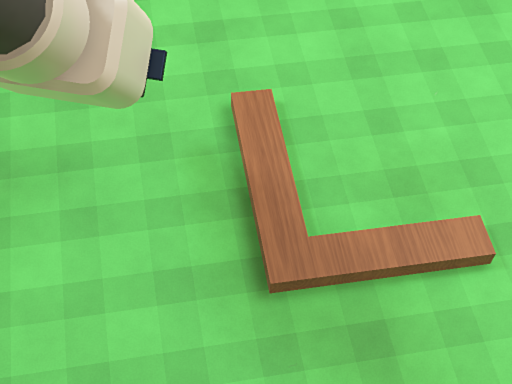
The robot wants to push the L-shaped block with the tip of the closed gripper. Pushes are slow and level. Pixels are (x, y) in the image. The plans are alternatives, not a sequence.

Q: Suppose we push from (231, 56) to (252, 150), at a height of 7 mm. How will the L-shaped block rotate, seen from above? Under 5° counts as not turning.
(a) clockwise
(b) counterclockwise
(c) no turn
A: b

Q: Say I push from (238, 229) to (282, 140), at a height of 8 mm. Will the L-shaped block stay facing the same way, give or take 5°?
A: No
